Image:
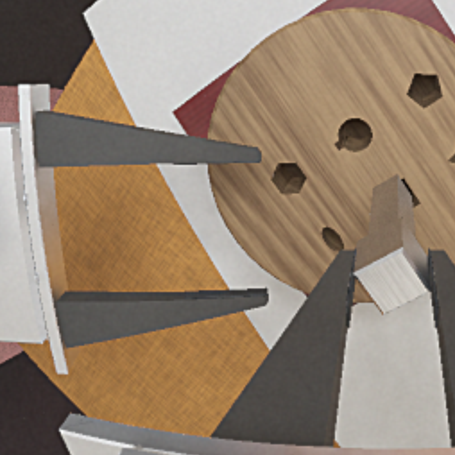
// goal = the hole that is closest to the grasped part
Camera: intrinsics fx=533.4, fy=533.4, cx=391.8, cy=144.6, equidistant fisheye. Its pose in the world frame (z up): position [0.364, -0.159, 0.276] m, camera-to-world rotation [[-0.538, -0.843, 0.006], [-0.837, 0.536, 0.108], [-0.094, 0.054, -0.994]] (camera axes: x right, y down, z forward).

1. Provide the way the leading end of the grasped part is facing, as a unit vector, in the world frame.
[0.22, -0.03, -0.97]
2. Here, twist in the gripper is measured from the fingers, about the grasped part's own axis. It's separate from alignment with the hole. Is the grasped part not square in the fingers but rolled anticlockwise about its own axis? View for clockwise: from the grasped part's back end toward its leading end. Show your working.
Across its leading end, its midline runs from x=381, y=198 to x=403, y=185
Square in the fingers, that would run from x=379, y=192 to x=405, y=192
So it's rolled about 31° anticlockwise
Answer: Yes
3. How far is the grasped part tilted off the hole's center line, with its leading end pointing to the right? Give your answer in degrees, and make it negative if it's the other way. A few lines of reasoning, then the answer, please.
Leading end at x=392, y=192
50 mm back along its center line: x=392, y=238
If it were straight, that would be at x=393, y=232
The difference has a component of 1.6 px to the left
At about 2.75 px/mm, that's 1.6 / 2.75 = 0.6 mm
Its back end leans asin(0.6 / 50) = 1° that way, so its leading end points to the right
Answer: 1
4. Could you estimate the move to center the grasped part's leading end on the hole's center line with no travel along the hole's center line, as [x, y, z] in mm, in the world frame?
[-4.5, -0.4, -0.9]
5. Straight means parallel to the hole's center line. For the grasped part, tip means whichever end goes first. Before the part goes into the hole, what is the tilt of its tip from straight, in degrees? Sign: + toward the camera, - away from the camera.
+3°
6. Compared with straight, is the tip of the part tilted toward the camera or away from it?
The tip is tilted 3° toward the camera.
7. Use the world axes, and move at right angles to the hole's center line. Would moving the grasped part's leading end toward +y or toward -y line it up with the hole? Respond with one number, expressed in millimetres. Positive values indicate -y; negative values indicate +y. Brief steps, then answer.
Move to the right ≈ 2.7 mm, along [-0.49, -0.86, -0.10]
Move away from the viewer ≈ 3.8 mm, along [-0.85, 0.50, -0.16]
y: 2.7 × -0.86 + 3.8 × 0.5 = -0.4 mm
Answer: 0.4
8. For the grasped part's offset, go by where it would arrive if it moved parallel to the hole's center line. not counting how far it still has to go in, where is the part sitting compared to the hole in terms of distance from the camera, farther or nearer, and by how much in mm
nearer, 3.8 mm
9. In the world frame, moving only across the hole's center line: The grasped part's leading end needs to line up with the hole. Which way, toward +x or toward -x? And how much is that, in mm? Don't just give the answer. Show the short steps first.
Move to the right ≈ 2.7 mm, along [-0.49, -0.86, -0.10]
Move away from the viewer ≈ 3.8 mm, along [-0.85, 0.50, -0.16]
x: 2.7 × -0.49 + 3.8 × -0.85 = -4.6 mm
Answer: 4.6 mm -x
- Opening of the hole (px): x=398, y=199
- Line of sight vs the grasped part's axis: 20°
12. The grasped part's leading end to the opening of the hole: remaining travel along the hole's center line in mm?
Can't tell exactly at this size: roughly 0 to 13 mm. A closer look would settle it.
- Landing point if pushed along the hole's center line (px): x=392, y=191
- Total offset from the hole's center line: 4.6 mm
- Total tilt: 3°
